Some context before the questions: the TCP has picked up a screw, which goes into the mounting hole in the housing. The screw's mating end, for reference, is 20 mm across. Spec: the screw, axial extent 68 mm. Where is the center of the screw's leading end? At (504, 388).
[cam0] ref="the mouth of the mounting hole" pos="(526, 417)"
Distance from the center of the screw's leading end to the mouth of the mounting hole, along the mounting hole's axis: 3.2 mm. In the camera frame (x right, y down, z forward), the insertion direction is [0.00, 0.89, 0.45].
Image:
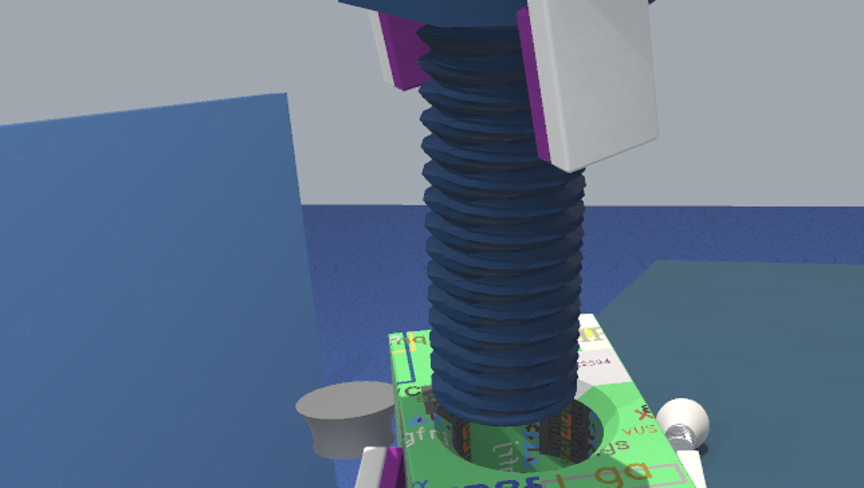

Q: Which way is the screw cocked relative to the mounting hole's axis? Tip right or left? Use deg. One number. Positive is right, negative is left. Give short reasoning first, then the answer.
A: Tip at (504, 388)
30 mm back along its center line: (504, 173)
If it were straight, that would be at (499, 173)
The difference has a component of 5.1 px right
At about 8.39 px/mm, that's 5.1 / 8.39 = 0.6 mm
Its tail end leans asin(0.6 / 30) = 1° that way, so its tip points left
So: -1

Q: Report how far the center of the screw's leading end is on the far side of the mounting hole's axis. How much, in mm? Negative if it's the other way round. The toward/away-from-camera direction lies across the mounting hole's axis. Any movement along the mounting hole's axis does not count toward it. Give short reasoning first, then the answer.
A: Tip at (504, 388), mounting hole at (526, 417)
Gap along the axis ≈ 3.2 mm
Pushed straight in, it lands at (505, 409)
Its miss has a component of 8.7 px farther from the camera
Scale that way ≈ 4.03 px/mm
Offset = 8.7 / 4.03 = 2.2 mm
So: 2.2
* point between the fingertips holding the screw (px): (504, 108)
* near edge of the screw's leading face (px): (504, 426)
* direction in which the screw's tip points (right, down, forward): [-0.02, 0.89, 0.45]
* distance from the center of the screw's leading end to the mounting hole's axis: 3.6 mm
